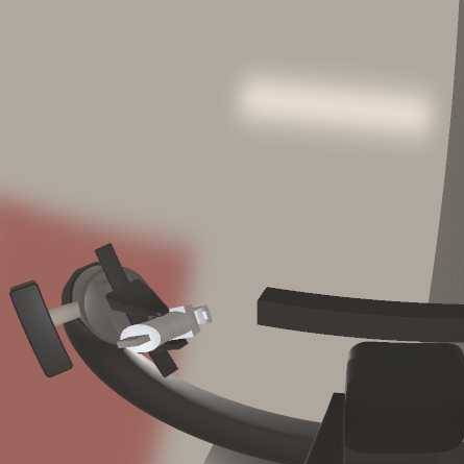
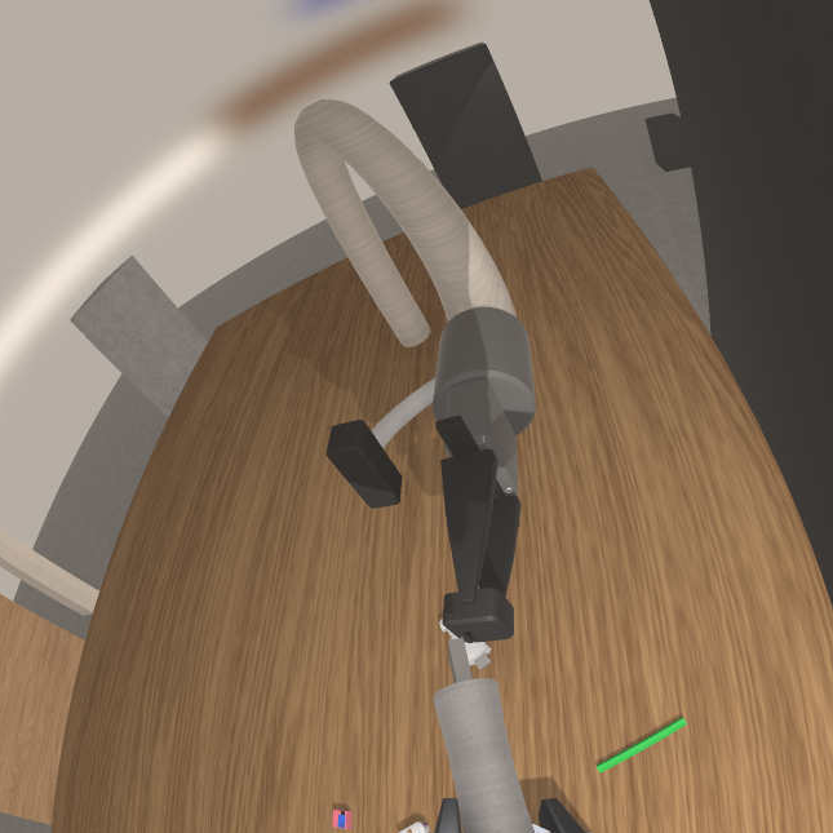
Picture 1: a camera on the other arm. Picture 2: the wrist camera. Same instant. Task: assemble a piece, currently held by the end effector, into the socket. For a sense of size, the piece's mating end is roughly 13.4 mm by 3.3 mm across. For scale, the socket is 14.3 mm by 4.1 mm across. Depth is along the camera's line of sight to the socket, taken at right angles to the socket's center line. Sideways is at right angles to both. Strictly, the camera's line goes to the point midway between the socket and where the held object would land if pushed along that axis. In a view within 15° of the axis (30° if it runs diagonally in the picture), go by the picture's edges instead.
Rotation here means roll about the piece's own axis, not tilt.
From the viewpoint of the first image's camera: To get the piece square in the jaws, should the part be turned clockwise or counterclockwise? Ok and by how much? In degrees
counterclockwise, 4°
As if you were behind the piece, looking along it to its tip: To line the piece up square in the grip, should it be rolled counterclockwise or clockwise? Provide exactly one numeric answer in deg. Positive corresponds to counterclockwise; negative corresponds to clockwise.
-4
